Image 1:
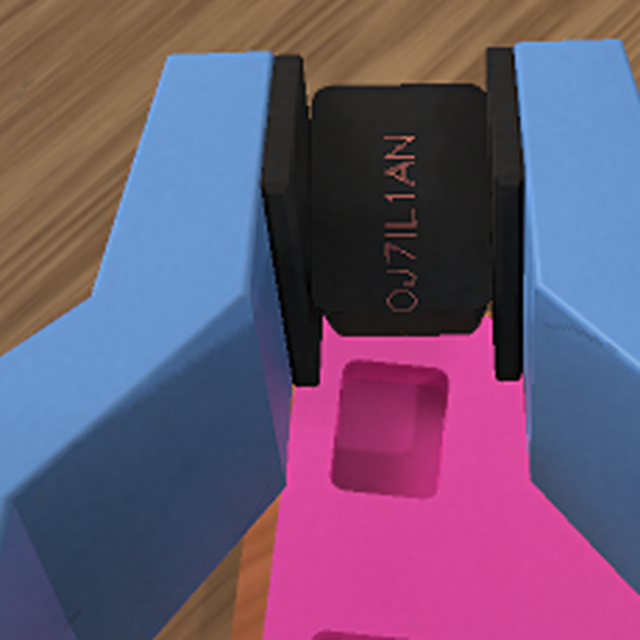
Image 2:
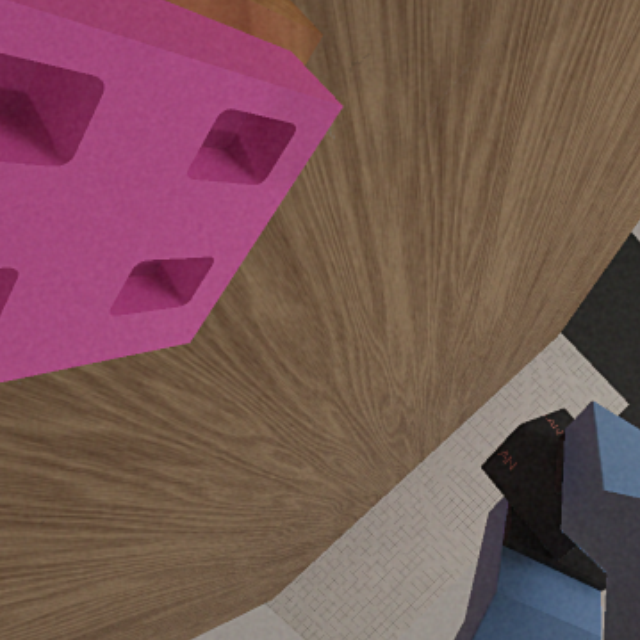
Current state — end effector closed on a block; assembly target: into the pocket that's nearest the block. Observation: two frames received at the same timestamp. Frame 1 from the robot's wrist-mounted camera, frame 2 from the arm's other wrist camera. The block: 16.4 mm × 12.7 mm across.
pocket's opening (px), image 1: (390, 428)
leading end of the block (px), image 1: (404, 240)
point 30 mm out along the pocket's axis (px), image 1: (395, 360)
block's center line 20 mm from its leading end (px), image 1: (401, 199)
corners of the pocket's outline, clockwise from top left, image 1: (344, 357), (451, 369), (438, 500), (328, 488)
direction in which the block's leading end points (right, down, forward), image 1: [-0.02, 0.26, 0.96]
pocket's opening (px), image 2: (244, 150)
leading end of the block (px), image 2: (524, 436)
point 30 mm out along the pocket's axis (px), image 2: (375, 282)
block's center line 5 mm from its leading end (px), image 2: (541, 457)
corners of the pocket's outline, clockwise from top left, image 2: (223, 106), (299, 125), (261, 185), (183, 178)
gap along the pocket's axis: 0.0674 m
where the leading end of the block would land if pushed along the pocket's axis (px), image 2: (240, 149)
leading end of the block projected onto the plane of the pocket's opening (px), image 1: (389, 434)
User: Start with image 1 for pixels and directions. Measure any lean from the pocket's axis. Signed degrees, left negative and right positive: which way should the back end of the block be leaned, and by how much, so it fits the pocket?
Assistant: +2.2°
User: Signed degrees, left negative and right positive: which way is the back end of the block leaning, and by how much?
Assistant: -2.2°
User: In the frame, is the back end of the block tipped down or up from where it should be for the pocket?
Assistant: down
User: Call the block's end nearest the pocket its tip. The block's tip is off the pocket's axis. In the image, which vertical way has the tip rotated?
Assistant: Up
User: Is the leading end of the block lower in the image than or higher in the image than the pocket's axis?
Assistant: lower
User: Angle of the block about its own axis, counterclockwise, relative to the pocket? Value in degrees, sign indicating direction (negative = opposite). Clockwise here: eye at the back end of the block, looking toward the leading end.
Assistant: 6.9
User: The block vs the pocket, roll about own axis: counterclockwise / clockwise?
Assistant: counterclockwise
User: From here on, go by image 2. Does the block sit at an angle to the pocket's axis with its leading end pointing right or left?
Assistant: right
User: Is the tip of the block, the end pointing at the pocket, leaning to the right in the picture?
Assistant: Yes
